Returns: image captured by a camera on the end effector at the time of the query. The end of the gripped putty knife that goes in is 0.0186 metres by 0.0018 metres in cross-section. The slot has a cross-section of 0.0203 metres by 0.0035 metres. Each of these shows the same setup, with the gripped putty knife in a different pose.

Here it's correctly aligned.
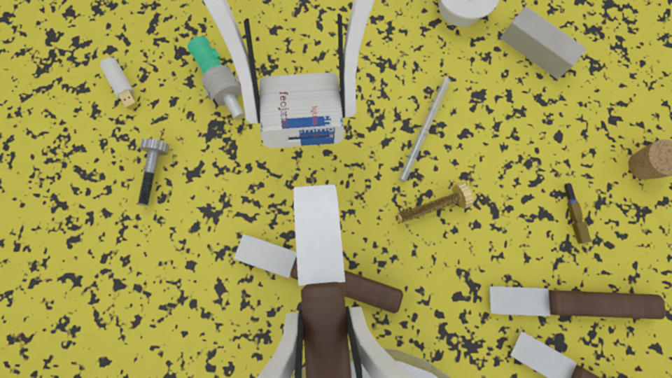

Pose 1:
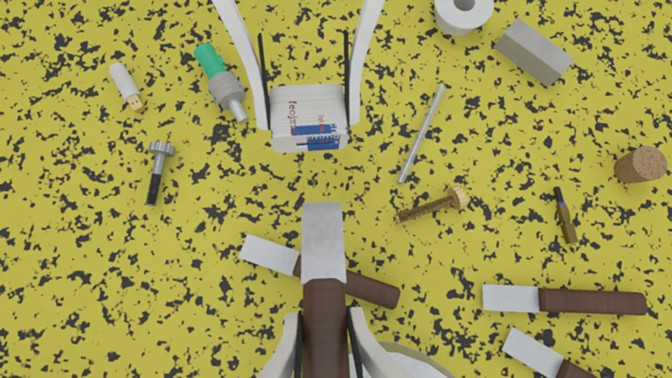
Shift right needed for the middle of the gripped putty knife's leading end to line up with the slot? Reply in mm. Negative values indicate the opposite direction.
+0.2
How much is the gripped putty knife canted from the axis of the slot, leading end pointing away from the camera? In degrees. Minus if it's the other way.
+20.2
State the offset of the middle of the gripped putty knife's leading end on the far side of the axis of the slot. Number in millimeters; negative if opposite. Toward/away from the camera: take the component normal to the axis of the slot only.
+6.2
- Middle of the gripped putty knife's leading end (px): [321, 202]
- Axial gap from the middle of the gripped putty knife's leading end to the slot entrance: 27.6 mm

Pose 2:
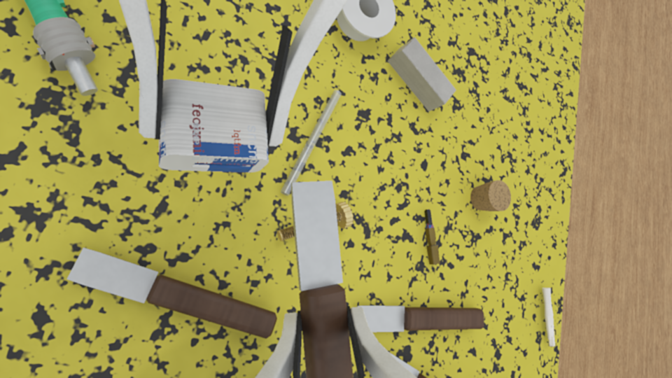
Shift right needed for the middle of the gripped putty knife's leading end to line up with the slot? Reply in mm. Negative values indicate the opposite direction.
-32.5
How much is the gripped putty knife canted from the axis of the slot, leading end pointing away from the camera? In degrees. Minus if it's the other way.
-8.5
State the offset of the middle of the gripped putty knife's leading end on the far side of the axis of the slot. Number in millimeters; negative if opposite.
+10.7
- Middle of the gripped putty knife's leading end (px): [312, 181]
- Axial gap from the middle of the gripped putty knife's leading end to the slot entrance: 5.1 mm

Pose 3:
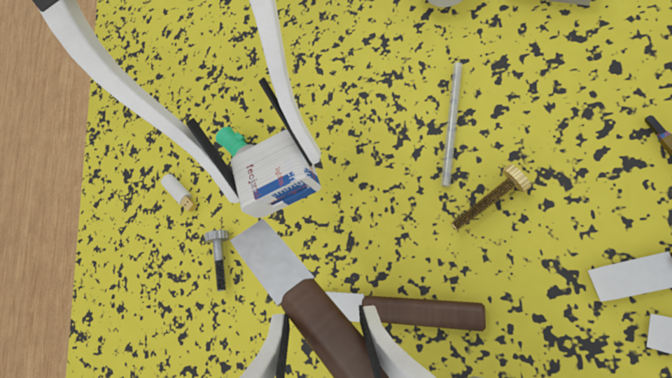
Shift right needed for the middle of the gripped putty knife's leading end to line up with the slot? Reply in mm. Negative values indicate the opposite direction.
+22.7
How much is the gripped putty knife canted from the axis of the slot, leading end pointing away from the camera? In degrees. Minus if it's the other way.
+16.8
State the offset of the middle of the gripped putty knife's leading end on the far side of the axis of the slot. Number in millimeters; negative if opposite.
+12.1
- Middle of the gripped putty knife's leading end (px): [246, 229]
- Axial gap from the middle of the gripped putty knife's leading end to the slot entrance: 5.3 mm

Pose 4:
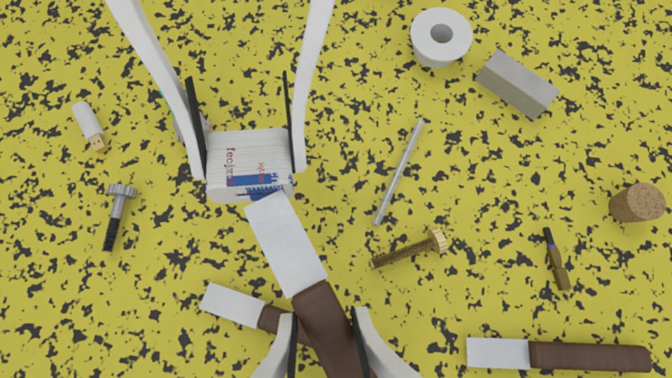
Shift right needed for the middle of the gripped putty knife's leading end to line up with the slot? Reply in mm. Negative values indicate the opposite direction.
-1.1
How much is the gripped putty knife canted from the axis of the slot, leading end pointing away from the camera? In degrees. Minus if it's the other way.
-2.7
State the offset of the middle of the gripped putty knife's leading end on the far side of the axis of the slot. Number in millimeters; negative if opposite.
-4.6
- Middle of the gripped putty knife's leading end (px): [262, 198]
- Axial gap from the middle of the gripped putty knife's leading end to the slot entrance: 3.7 mm

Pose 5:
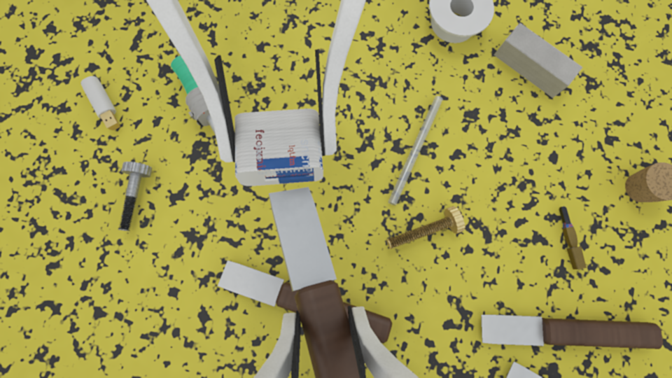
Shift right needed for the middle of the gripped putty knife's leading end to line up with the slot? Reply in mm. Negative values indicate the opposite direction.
+0.4
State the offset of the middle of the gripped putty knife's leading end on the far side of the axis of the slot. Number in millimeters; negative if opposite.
+2.5
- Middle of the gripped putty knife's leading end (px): [288, 190]
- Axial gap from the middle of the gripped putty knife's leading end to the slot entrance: 5.1 mm

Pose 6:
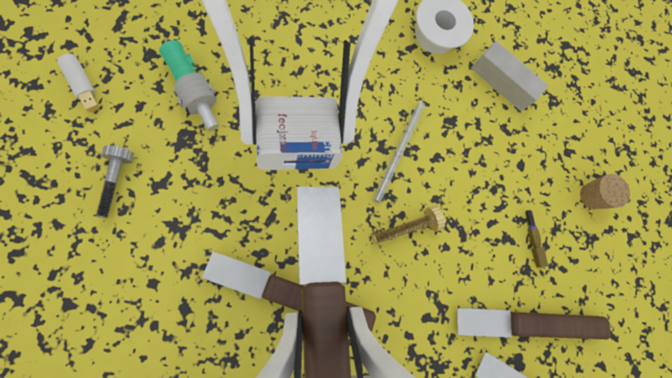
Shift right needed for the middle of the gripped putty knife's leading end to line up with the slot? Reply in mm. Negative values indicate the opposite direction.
-3.9
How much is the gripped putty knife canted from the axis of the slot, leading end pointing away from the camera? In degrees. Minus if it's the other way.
+2.0
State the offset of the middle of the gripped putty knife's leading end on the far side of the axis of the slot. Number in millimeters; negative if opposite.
+3.2
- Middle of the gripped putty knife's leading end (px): [317, 187]
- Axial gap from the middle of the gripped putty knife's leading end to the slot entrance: 10.7 mm

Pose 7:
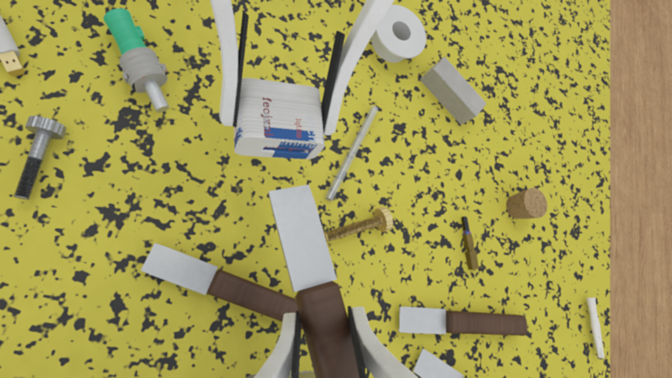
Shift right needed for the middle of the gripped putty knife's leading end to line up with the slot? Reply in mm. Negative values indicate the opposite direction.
+0.1
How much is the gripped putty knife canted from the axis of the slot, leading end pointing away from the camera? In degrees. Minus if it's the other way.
-3.8
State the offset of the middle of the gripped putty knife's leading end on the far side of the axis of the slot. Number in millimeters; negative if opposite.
+2.5
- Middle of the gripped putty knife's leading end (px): [288, 188]
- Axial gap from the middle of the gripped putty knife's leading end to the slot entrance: 15.8 mm
